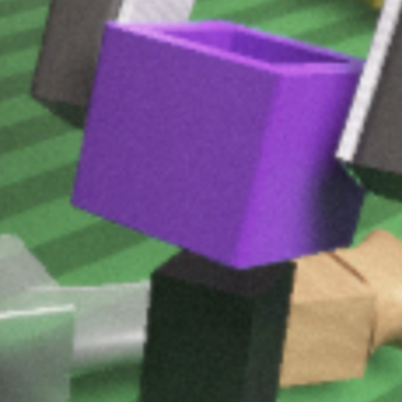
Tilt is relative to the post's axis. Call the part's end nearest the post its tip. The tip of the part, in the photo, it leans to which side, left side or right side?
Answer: left

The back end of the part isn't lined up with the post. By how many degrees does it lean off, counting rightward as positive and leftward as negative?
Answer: +6°

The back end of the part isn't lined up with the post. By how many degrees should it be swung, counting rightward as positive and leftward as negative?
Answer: -6°

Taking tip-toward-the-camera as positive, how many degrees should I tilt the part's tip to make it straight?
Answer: -8 degrees

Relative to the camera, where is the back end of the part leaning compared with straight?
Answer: Away from the camera

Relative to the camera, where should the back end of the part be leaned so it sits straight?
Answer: Toward the camera

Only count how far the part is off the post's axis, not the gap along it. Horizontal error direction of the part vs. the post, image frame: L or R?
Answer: L

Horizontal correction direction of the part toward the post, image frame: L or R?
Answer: R

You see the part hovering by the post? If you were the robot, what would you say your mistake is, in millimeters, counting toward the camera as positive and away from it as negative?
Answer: +6.6 mm
